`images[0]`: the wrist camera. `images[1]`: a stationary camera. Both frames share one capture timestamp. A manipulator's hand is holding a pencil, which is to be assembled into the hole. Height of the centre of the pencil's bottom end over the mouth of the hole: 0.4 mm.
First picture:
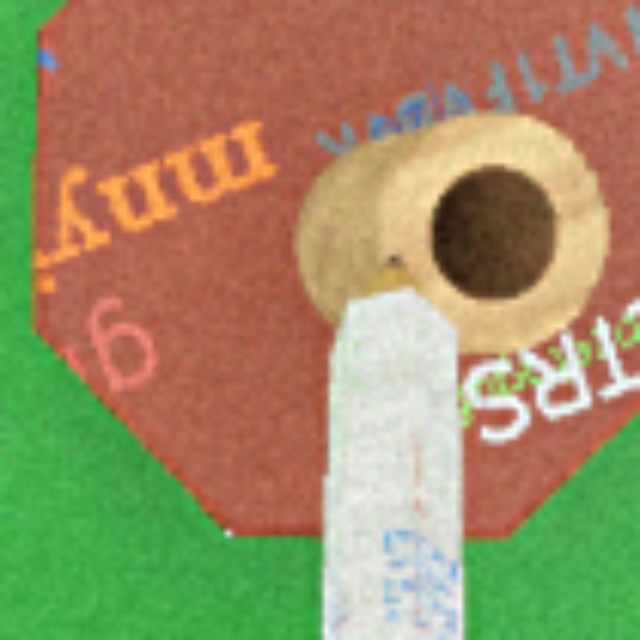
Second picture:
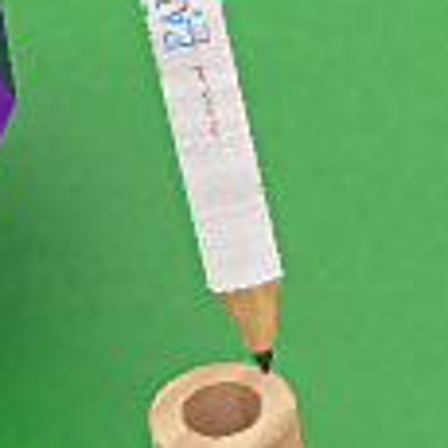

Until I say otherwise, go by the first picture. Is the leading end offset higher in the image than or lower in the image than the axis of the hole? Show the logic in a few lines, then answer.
Leading end at (394, 261), hole at (494, 234)
Gap along the axis ≈ 0.4 mm
Pushed straight in, it lands at (393, 261)
Its miss has a component of 27.5 px toward the bottom of the picture
Scale that way ≈ 14.6 px/mm
Offset = 27.5 / 14.6 = 1.9 mm
=> Lower
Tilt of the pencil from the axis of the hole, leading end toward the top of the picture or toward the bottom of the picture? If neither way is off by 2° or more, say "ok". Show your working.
Leading end at (394, 261)
30 mm back along its center line: (392, 502)
If it were straight, that would be at (481, 256)
The difference has a component of 247.2 px toward the bottom of the picture
At about 16.3 px/mm, that's 247.2 / 16.3 = 15.2 mm
Its tail end leans asin(15.2 / 30) = 30° that way, so its leading end points toward the top of the picture
=> Up
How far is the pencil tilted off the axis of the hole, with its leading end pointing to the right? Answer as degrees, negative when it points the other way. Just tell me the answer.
+9
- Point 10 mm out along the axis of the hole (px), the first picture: (524, 231)
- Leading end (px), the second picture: (267, 372)
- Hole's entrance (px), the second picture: (221, 409)
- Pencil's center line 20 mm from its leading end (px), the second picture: (228, 205)
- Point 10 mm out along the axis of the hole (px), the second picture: (212, 344)
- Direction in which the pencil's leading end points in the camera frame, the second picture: [0.19, 0.96, 0.22]
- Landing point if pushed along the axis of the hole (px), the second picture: (267, 375)
